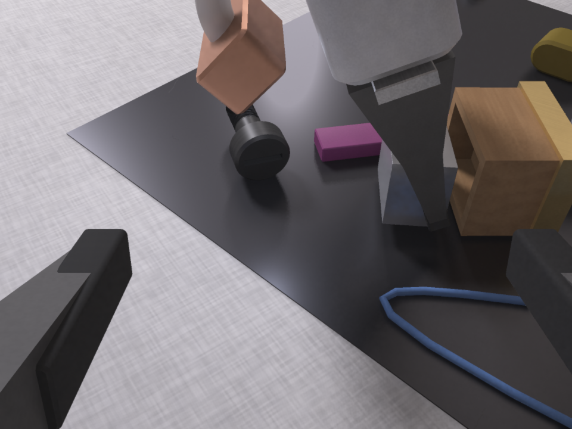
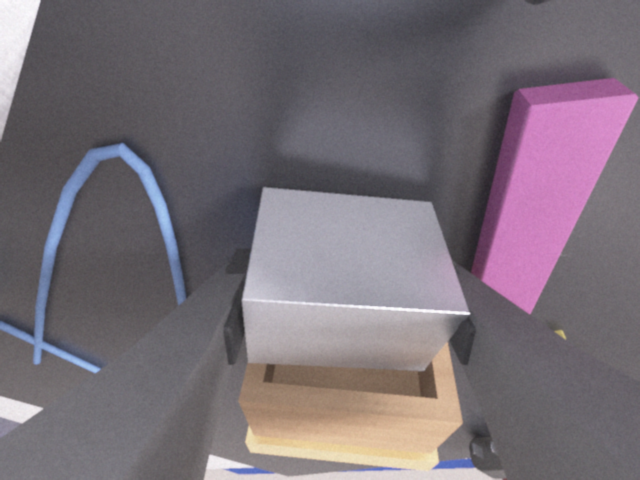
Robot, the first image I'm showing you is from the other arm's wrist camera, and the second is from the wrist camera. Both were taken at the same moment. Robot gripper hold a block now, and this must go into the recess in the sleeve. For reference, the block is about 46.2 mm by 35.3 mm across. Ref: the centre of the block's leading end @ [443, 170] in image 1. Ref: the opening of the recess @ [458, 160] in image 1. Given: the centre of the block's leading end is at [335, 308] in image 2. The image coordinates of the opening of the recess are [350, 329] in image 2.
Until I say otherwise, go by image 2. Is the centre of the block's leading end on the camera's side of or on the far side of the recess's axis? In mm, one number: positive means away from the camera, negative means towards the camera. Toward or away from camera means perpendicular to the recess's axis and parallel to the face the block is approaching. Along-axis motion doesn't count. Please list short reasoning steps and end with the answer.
Image 2: leading end at [335, 308], recess at [350, 329]
Image 1: leading end at [443, 170], recess at [458, 160]
Let g be the gap along the axis, d the offset away from image 2's camera, and s the offset to the right in image 2
s ≈ -5.5 mm
In image 2 it looks 5.1 mm out along the axis: 0.5 g + 0.87 d + 0.04 s = 5.1
In image 1 it looks 6.8 mm out along the axis: 0.95 g + 0.21 d + 0.22 s = 6.8
Solving: g = 8.1 mm, d = 1.5 mm
Final answer: +1.5
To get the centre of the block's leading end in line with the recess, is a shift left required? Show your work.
Leading end at [335, 308], recess at [350, 329]
Gap along the axis ≈ 8.1 mm
Pushed straight in, it lands at [334, 322]
Its miss has a component of 17.5 px left
Scale that way ≈ 3.22 px/mm
Offset = 17.5 / 3.22 = 5.4 mm
Final answer: no
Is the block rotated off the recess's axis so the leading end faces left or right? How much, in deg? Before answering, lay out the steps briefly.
Leading end at [335, 308]
20 mm back along its center line: [346, 266]
If it were straight, that would be at [339, 265]
The difference has a component of 7.4 px right
At about 3.93 px/mm, that's 7.4 / 3.93 = 1.9 mm
Its back end leans asin(1.9 / 20) = 5° that way, so its leading end points left
Final answer: left, 5°
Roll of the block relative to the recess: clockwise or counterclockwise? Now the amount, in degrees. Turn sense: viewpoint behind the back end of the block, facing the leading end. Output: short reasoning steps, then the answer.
Across its leading end, its midline runs from [257, 304] to [411, 313]
Matched to the recess, that would run from [258, 298] to [411, 319]
So it's rolled about 5° counterclockwise
Final answer: counterclockwise, 5°
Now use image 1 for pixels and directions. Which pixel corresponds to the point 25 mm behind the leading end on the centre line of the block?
[392, 167]
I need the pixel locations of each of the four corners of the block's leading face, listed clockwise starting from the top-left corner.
[444, 115], [458, 167], [442, 227], [431, 172]
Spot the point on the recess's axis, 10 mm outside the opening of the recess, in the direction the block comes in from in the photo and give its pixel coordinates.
[438, 160]
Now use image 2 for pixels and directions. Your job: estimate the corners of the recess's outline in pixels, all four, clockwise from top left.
[284, 276], [421, 288], [437, 399], [262, 382]
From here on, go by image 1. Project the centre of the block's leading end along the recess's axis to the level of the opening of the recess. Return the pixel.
[459, 170]
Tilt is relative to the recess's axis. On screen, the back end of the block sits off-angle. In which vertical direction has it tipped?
Up
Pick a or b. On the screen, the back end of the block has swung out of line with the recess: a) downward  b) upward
b
